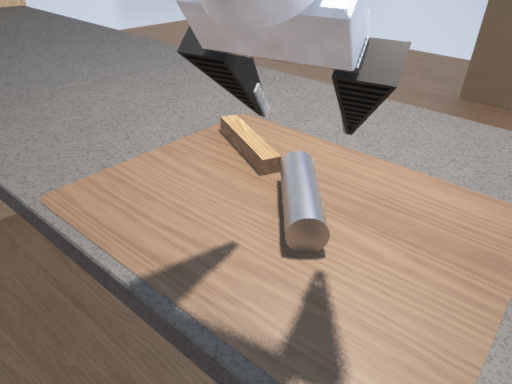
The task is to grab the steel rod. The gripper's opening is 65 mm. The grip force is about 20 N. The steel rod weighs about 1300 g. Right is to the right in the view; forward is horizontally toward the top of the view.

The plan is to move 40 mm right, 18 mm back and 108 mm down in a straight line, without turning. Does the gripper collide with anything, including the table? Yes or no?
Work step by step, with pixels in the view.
Path of the gripper's tip: [305, 120] to [340, 241]
Height above the table: 122 mm to 14 mm
After 89 mm, a finger hits the steel rod at [296, 210].
Answer: Yes
